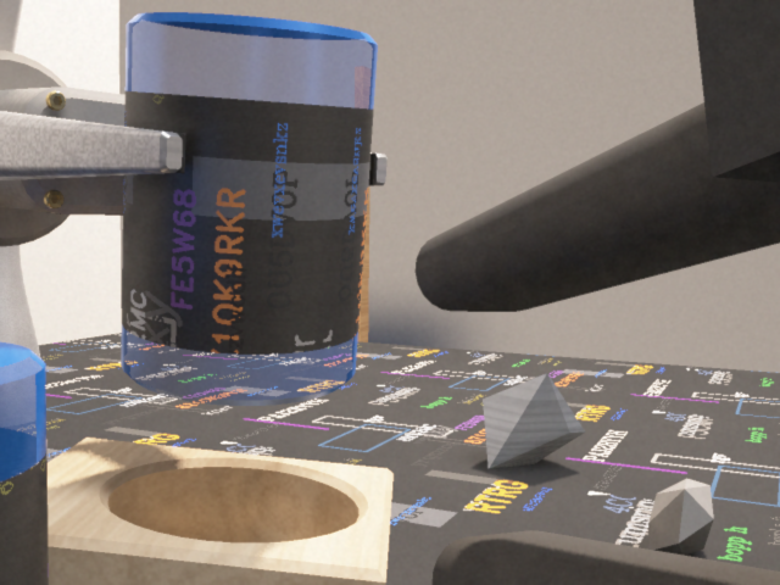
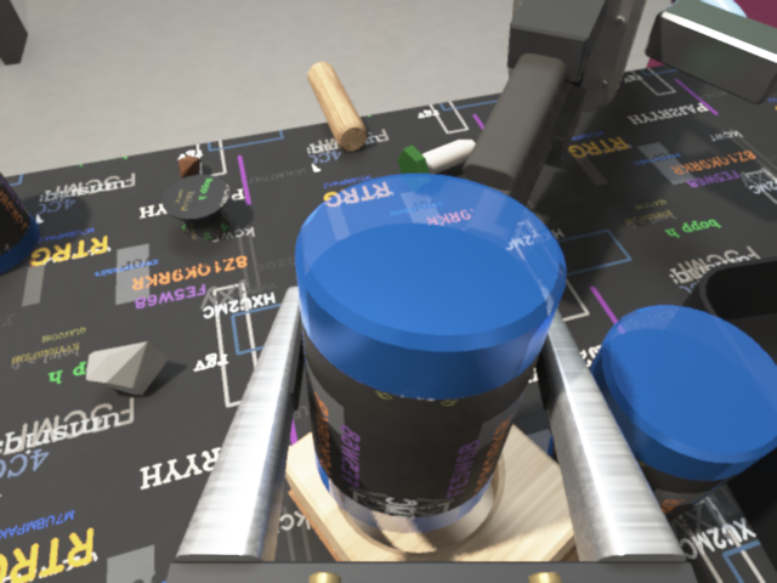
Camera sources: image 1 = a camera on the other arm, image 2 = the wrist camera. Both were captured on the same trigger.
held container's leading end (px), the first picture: (240, 370)
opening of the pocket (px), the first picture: (237, 494)
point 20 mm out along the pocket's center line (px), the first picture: (244, 411)
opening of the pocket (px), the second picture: (416, 463)
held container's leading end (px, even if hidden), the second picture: (404, 445)
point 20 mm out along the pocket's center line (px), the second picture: (415, 437)
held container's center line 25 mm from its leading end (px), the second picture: (410, 398)
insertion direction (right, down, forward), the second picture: [0.06, 0.67, 0.74]
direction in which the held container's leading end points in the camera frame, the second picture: [-0.05, 0.71, 0.70]
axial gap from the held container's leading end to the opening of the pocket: 28.3 mm
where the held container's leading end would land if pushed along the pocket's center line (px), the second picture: (407, 482)
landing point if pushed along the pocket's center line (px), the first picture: (230, 484)
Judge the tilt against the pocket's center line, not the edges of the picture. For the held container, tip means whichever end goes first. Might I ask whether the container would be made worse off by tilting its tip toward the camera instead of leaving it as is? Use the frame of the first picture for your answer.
No
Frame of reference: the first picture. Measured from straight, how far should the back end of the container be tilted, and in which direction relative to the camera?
6.9°, away from the camera
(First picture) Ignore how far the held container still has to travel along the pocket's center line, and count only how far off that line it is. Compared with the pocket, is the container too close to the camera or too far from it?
Too far
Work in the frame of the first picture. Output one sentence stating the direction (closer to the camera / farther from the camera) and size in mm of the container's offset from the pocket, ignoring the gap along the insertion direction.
The container is 7.5 mm farther from the camera.
